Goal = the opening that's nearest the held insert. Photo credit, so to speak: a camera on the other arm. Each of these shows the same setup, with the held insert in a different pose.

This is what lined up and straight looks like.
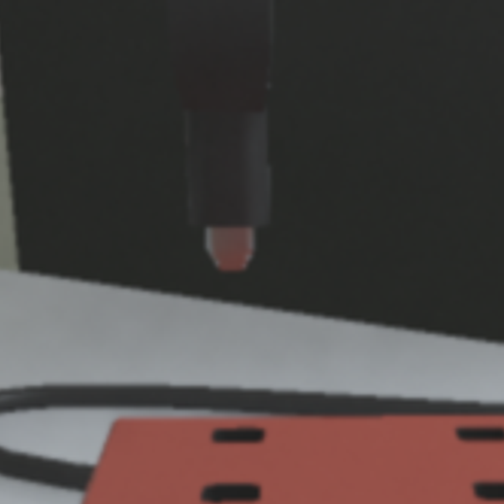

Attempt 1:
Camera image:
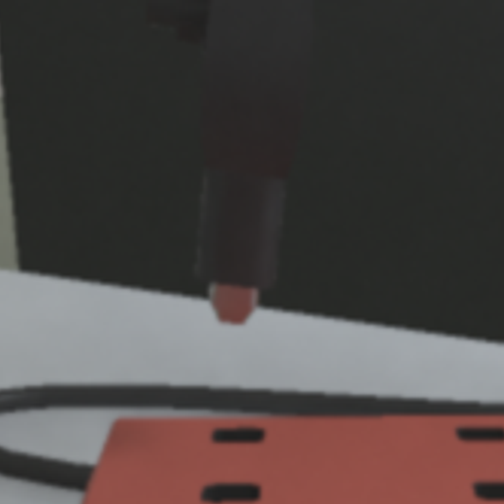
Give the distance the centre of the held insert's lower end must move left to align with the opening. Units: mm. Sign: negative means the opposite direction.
0
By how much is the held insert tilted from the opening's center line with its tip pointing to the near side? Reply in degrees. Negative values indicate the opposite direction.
-3.4

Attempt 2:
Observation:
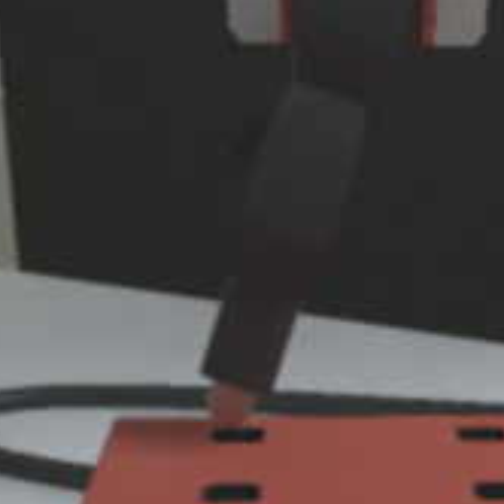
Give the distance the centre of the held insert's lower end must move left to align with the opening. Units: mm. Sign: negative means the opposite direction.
-2
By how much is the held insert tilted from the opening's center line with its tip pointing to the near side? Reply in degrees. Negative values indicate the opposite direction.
6.3

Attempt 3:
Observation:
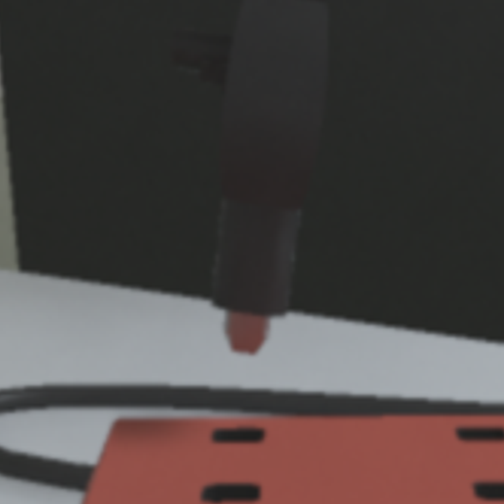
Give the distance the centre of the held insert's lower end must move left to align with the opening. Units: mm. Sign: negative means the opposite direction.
1
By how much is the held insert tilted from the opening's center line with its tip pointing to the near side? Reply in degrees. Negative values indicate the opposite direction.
2.3

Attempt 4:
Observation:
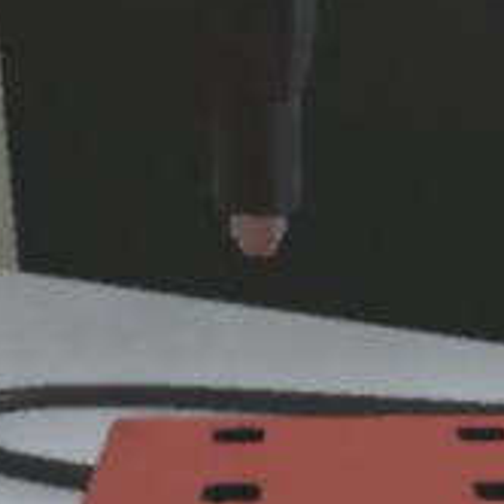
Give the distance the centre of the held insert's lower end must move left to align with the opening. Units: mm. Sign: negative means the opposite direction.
3
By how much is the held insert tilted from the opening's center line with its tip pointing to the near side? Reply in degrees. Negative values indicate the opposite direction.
-4.9

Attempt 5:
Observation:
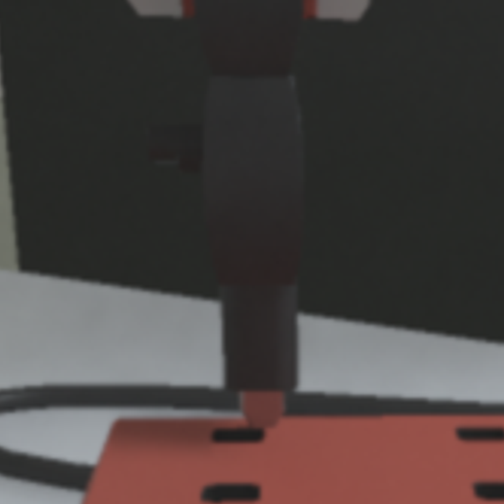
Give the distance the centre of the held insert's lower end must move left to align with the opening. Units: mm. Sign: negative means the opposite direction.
3
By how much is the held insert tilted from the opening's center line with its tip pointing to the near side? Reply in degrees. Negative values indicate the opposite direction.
2.2

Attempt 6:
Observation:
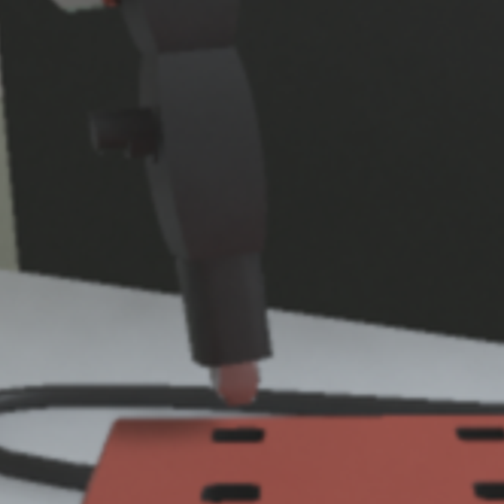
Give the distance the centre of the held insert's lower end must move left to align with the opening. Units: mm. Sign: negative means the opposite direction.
0
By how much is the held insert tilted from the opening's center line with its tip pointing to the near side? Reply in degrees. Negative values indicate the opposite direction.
5.8

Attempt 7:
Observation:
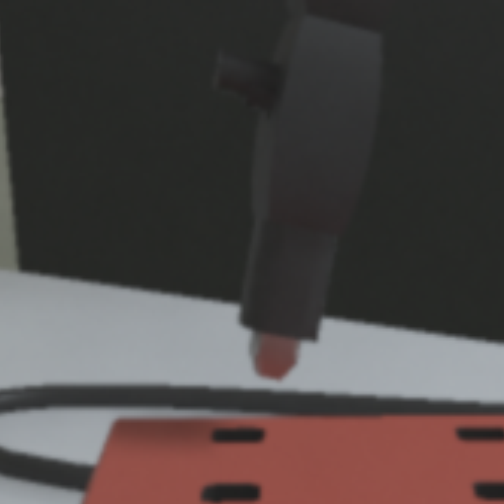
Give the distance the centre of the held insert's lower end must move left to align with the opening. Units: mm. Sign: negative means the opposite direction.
4
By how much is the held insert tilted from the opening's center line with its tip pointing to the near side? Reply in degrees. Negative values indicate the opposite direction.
8.7
